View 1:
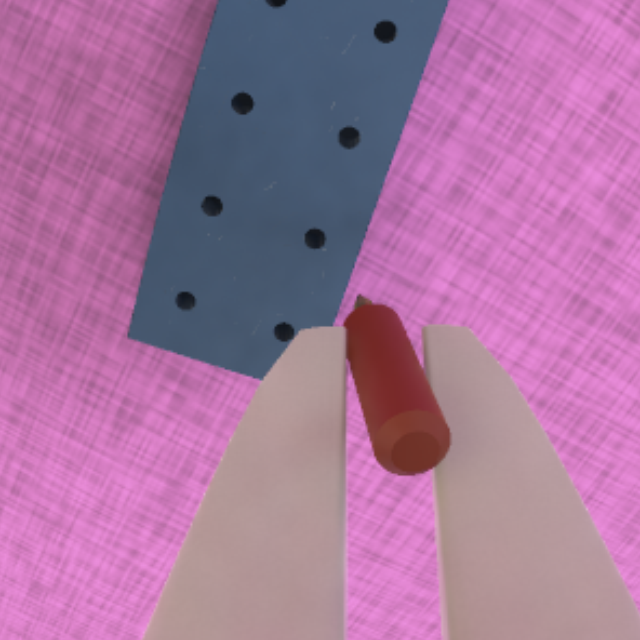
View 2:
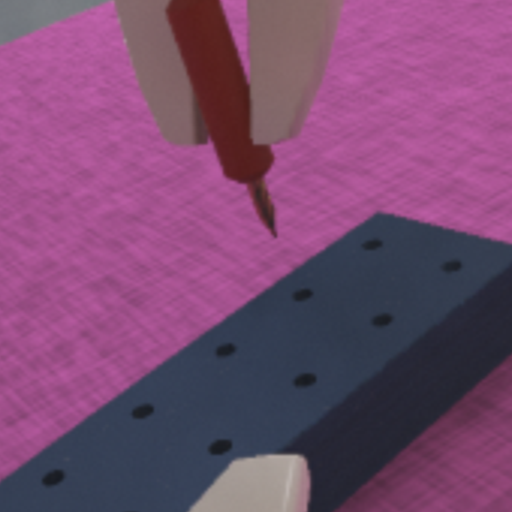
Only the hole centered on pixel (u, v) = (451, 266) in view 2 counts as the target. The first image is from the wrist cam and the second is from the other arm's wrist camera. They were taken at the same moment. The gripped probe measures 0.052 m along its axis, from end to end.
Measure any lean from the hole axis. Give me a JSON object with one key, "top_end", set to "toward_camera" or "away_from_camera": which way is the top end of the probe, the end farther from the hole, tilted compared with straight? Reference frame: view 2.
{"top_end": "away_from_camera"}
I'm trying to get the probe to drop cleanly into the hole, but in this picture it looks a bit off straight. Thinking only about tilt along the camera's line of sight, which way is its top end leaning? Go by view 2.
Away from the camera
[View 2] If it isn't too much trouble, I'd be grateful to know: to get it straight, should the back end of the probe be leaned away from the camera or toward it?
Toward
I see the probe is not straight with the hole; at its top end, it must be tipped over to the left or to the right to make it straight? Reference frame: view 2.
It must be tipped to the right.
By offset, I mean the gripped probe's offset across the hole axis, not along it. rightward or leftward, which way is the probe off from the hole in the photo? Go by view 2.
leftward
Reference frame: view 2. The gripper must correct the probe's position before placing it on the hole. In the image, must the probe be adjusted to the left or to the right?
To the right
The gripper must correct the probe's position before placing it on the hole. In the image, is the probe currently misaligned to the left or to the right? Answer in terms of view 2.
To the left
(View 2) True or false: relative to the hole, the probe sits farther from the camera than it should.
True
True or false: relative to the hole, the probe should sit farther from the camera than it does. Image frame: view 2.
False
